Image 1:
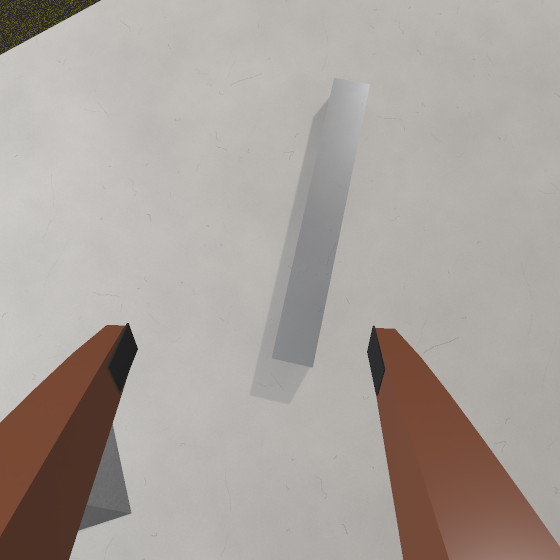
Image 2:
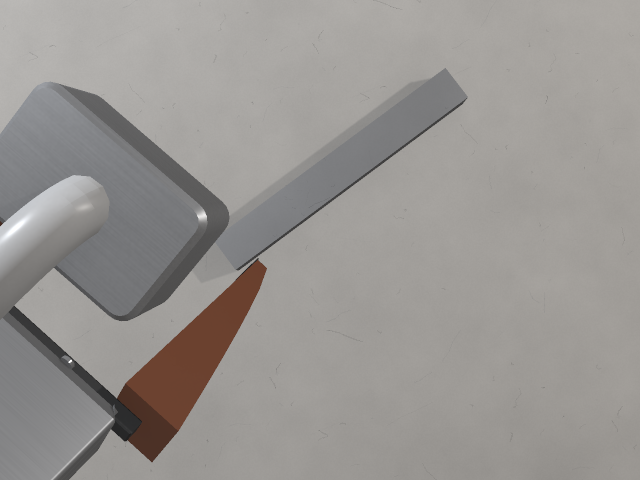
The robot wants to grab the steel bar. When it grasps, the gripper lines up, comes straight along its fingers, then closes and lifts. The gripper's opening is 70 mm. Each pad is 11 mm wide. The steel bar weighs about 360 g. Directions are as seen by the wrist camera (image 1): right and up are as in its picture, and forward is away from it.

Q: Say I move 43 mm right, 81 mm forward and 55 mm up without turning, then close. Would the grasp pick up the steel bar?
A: Yes.

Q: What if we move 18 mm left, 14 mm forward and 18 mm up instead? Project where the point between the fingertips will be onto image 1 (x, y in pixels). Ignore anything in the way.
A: (199, 278)

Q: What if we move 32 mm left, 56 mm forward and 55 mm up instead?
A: (188, 193)

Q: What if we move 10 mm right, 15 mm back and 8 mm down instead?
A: (287, 377)

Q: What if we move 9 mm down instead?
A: (251, 369)
